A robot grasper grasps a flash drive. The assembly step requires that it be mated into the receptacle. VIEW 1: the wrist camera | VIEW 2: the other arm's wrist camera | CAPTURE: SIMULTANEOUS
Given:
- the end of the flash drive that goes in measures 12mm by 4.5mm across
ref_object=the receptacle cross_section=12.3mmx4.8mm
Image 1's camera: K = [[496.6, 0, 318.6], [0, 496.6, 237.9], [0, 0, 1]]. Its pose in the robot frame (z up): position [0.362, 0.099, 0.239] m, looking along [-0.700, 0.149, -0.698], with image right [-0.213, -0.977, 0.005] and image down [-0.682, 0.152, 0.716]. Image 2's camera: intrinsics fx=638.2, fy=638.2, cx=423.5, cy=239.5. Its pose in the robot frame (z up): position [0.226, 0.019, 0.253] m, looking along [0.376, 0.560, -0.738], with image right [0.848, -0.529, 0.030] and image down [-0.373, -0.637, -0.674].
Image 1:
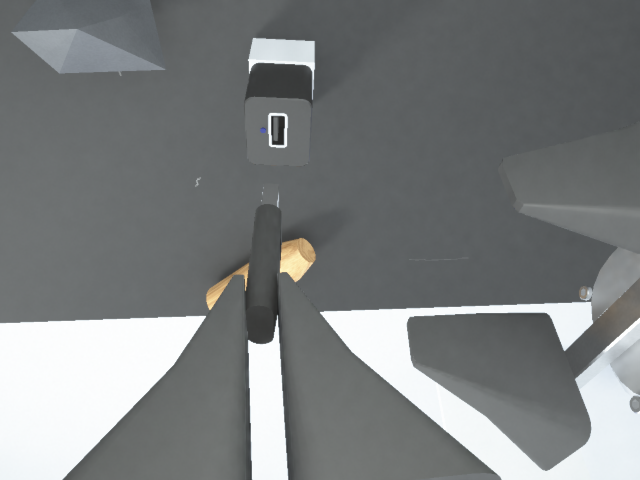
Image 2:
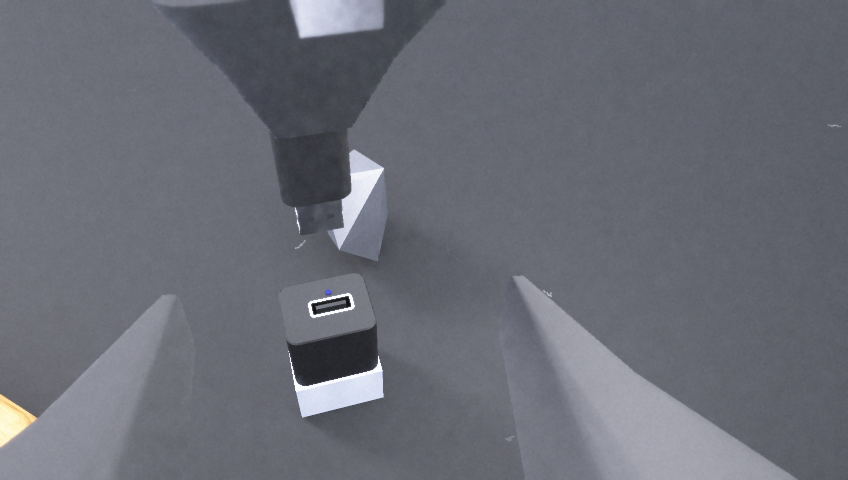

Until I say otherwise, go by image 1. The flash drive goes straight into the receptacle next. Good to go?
Yes. It's lined up and straight, so push it straight in.
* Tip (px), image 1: (271, 198)
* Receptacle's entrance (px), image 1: (277, 130)
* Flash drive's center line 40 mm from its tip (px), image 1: (261, 306)
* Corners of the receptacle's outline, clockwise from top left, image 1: (270, 115), (284, 115), (284, 145), (271, 144)
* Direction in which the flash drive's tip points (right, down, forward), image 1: [-0.01, -0.71, 0.70]
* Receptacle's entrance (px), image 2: (331, 305)
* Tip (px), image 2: (321, 226)
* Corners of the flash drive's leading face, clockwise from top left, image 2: (297, 224), (341, 216), (344, 228), (300, 236)
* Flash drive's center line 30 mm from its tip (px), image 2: (310, 139)
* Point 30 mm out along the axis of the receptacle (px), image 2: (323, 241)
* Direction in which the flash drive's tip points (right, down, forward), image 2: [-0.03, 0.67, 0.74]
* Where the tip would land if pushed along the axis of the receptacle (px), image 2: (331, 305)
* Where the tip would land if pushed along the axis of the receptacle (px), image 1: (278, 130)
